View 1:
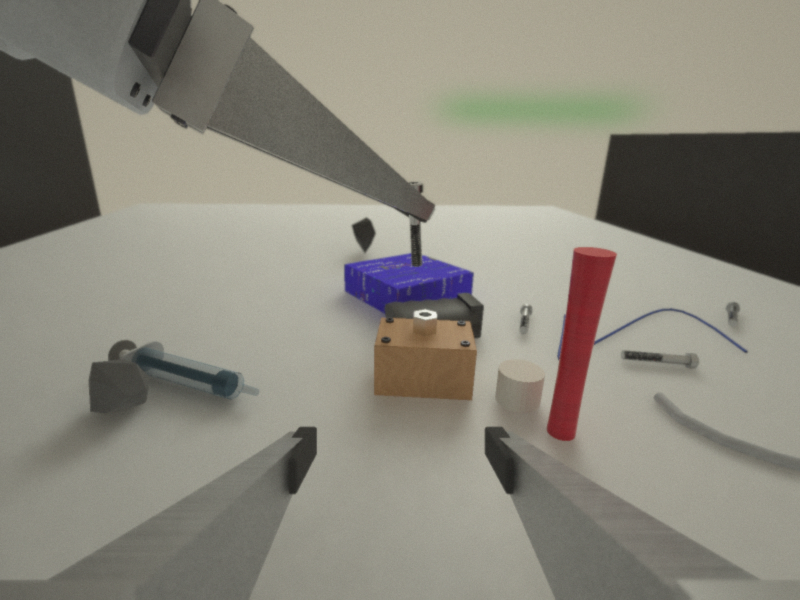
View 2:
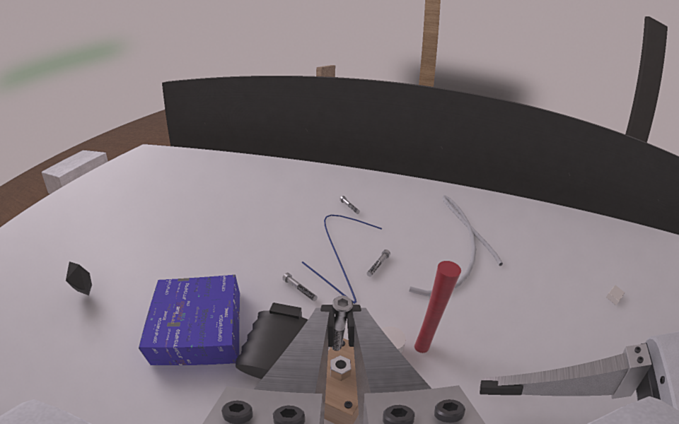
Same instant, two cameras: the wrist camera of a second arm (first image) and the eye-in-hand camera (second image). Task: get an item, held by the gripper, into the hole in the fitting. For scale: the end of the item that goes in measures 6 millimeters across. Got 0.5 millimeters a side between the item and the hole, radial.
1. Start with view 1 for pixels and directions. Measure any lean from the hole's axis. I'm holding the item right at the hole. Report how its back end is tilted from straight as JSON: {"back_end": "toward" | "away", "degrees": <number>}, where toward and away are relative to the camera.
{"back_end": "toward", "degrees": 5}

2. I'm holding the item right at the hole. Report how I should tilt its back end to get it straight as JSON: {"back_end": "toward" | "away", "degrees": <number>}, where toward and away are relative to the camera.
{"back_end": "away", "degrees": 5}

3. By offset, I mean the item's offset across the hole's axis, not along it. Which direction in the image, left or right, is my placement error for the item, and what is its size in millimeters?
Left, 5.6 mm

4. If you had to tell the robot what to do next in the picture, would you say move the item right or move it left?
I'd say move it right.

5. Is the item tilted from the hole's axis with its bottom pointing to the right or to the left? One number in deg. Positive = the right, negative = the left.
4

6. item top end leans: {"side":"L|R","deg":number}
{"side":"L","deg":4}

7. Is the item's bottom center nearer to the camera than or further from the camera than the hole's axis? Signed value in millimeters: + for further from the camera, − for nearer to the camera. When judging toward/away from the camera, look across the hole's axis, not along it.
0.9
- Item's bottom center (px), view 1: [416, 265]
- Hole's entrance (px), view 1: [425, 314]
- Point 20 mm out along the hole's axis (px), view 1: [427, 279]
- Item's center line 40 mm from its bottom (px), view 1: [413, 187]
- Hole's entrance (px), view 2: [340, 364]
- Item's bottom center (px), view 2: [336, 346]
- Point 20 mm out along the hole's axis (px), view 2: [342, 347]
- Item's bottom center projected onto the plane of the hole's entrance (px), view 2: [335, 370]
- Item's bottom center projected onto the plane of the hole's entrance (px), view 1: [414, 313]
